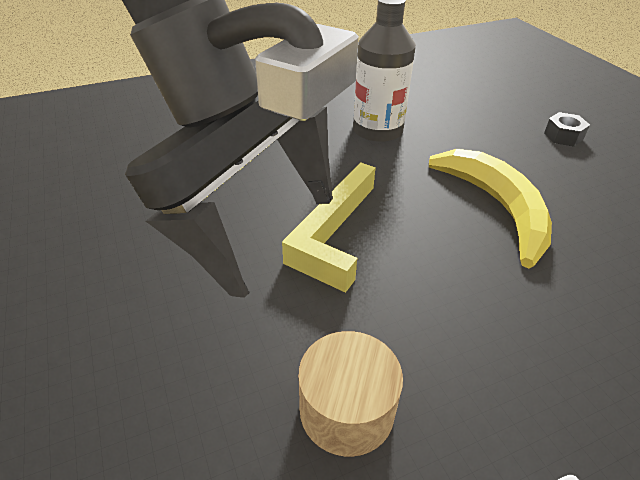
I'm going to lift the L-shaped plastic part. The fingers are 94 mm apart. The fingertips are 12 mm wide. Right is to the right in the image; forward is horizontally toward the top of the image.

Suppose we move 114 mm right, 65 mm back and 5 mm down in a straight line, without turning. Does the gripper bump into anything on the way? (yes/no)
no
